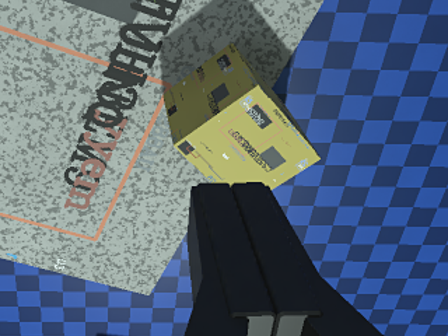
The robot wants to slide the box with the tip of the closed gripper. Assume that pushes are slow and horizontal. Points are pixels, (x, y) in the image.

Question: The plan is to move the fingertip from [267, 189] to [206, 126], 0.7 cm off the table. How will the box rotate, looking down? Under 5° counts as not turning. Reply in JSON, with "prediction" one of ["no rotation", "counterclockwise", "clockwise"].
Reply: {"prediction": "clockwise"}
